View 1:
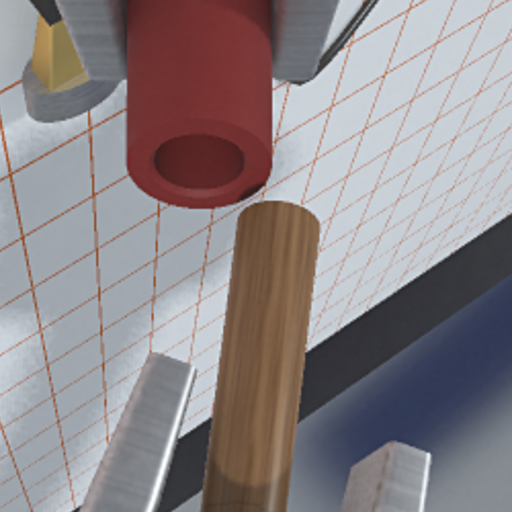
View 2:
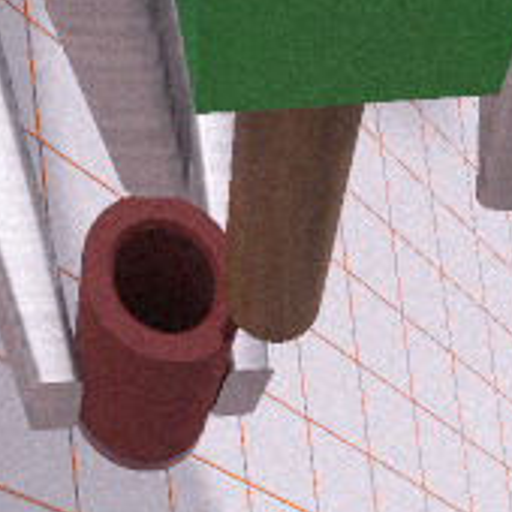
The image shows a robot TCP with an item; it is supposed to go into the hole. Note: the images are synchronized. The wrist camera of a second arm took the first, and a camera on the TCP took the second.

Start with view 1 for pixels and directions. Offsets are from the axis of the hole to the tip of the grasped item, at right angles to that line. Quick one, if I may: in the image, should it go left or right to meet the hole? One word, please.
left

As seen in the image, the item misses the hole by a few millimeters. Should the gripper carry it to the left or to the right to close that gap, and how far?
To the left, 9.6 mm

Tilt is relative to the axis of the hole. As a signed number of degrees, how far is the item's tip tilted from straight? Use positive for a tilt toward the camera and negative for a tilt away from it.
-2°

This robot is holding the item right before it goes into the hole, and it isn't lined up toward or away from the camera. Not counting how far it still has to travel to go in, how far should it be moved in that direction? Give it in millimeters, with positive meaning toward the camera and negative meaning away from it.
+4.6 mm

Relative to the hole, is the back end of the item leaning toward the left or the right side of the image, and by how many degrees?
Toward the left side, 7 degrees

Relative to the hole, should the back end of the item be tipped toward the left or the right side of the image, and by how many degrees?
Toward the right side, 7 degrees

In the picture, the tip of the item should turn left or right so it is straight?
left
